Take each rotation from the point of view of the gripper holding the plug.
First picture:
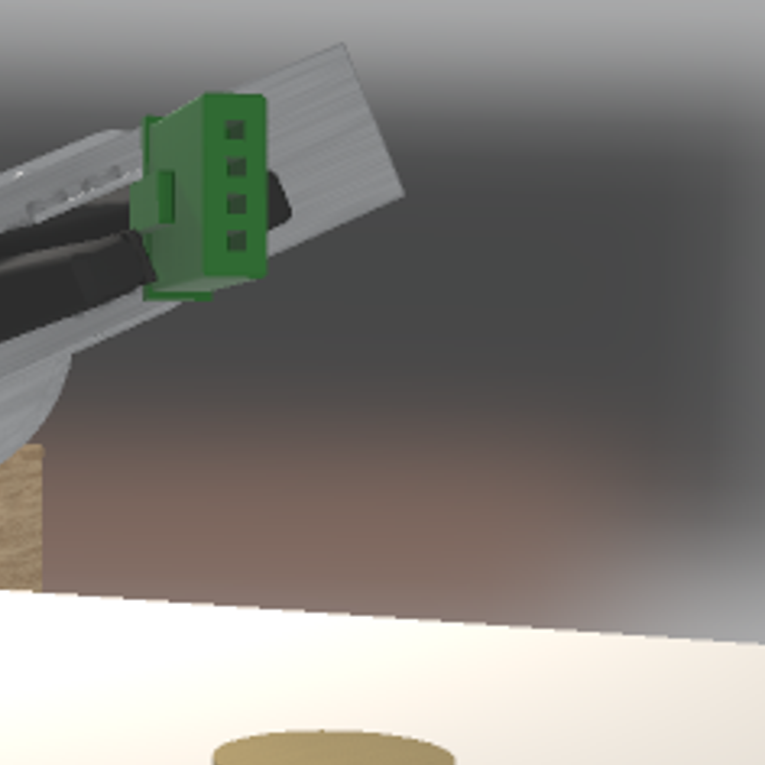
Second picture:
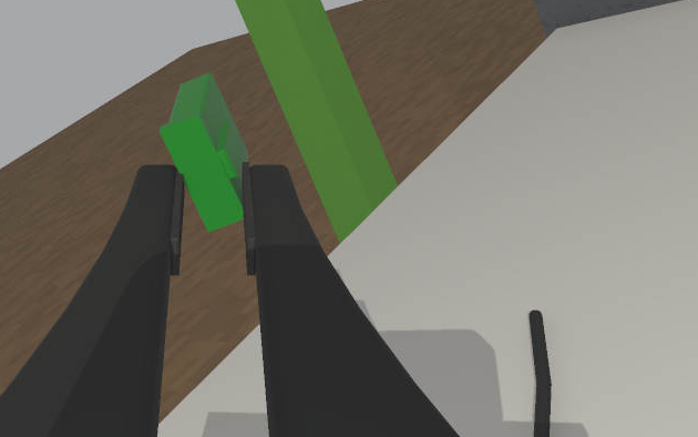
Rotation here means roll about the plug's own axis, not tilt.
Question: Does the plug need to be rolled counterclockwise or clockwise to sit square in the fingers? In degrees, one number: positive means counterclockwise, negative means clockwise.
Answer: -24

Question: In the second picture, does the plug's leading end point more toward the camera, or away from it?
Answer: away

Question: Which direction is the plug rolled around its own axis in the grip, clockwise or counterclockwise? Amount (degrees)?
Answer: 24° counterclockwise
